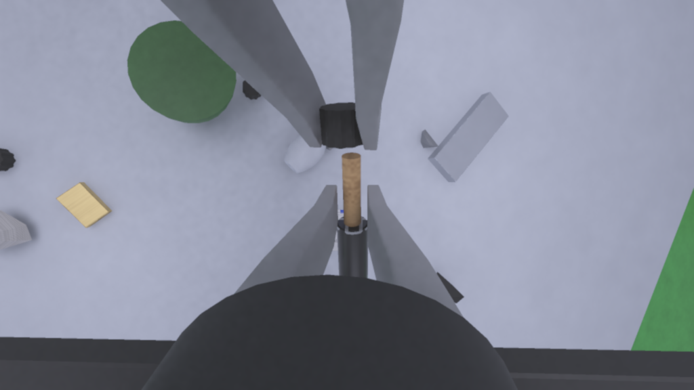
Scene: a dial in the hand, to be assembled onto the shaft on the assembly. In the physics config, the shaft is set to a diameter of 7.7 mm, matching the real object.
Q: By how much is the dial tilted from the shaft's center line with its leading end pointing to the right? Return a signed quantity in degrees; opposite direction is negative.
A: 1
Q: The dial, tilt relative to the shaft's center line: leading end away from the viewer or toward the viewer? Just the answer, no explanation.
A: toward
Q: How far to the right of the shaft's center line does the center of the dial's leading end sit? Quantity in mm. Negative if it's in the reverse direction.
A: -2.7
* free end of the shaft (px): (351, 155)
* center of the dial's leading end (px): (344, 142)
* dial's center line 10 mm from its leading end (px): (342, 116)
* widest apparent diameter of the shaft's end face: 19 px
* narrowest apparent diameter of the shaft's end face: 7 px
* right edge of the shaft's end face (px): (360, 155)
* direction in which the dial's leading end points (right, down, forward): [0.05, 0.90, 0.43]
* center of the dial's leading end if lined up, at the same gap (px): (351, 142)
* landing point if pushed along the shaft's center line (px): (344, 155)
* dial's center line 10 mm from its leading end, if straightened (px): (343, 116)
